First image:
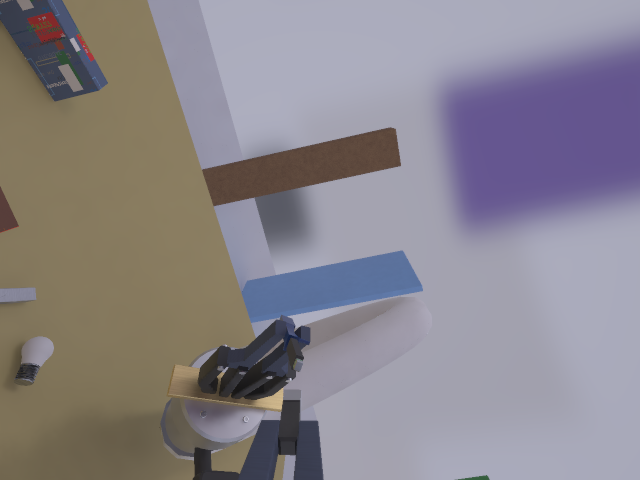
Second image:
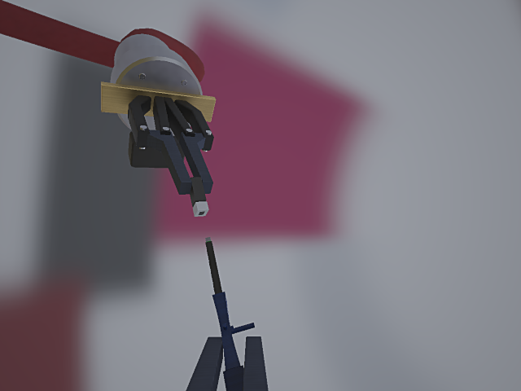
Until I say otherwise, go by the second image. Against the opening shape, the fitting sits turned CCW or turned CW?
CCW
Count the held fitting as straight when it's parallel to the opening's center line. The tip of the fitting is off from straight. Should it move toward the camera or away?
toward
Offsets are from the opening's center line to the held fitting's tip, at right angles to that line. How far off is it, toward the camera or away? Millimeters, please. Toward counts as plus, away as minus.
-3.1 mm
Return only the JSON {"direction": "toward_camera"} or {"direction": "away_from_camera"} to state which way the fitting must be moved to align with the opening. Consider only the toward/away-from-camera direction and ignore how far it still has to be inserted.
{"direction": "toward_camera"}
